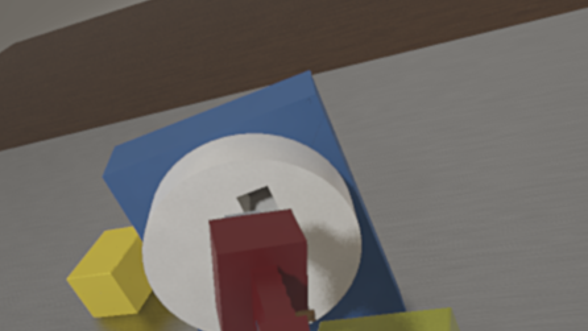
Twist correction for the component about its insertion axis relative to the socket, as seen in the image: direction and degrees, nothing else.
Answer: counterclockwise 21°
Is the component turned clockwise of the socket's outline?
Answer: Yes.
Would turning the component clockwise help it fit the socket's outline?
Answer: No.
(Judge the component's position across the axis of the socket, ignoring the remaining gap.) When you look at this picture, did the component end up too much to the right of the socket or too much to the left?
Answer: left
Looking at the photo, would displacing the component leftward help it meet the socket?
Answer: No
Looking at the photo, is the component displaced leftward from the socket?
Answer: Yes
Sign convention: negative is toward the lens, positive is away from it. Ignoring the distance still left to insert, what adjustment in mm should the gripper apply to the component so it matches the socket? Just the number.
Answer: 11
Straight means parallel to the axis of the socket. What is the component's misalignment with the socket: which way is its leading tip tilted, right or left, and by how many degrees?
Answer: Left, 9 degrees
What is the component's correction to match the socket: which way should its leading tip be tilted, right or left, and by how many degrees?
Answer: Right, 9 degrees
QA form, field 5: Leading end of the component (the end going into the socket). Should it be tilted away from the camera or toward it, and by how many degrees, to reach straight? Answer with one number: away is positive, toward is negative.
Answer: -5°
